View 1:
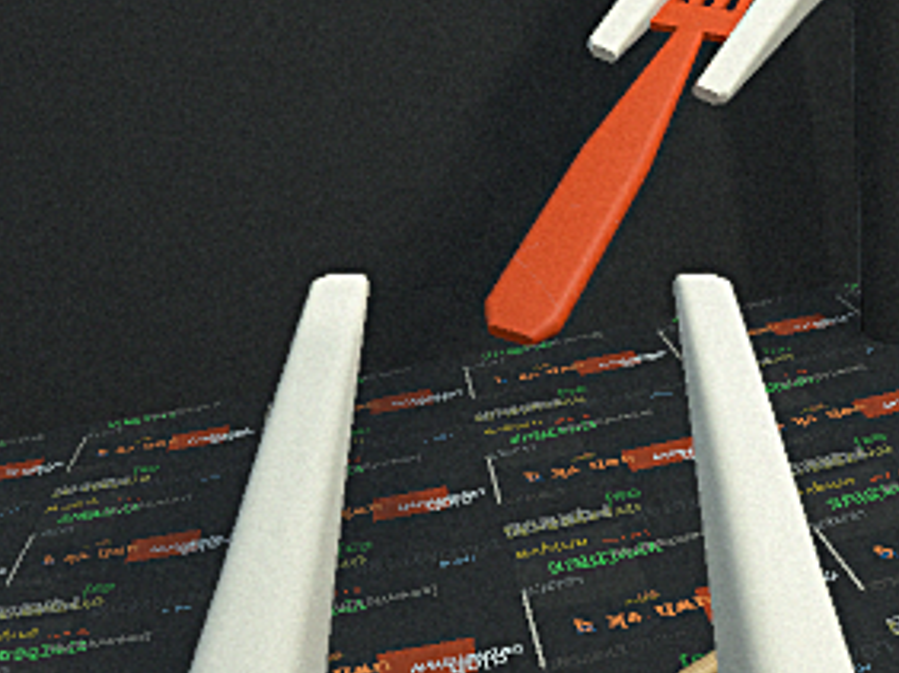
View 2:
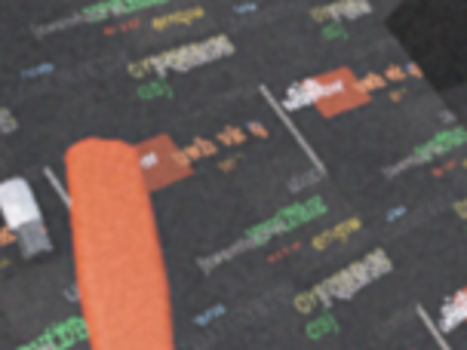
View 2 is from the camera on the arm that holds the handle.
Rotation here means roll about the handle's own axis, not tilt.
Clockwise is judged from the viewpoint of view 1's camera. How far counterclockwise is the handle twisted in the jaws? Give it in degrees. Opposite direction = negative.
7
